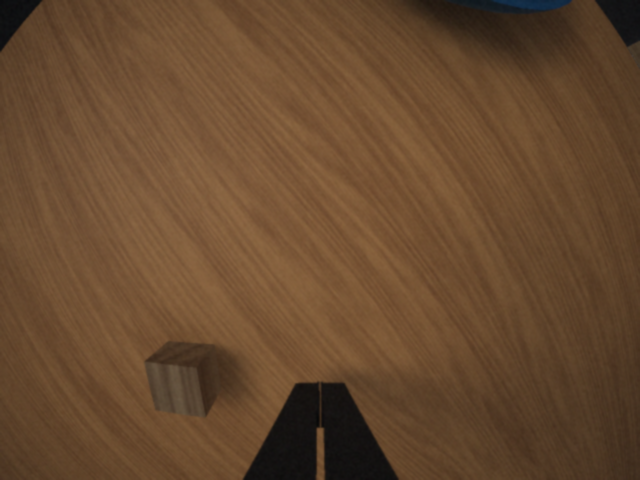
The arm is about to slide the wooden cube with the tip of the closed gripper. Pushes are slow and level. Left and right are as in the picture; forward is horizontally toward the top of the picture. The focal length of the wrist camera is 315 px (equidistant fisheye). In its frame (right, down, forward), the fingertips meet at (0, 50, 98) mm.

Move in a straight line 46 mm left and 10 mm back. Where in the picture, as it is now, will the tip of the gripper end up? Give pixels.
(194, 402)

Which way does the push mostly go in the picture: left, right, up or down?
left

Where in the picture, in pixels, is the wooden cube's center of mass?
(185, 377)

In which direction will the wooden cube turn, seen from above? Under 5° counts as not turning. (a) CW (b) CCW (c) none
a
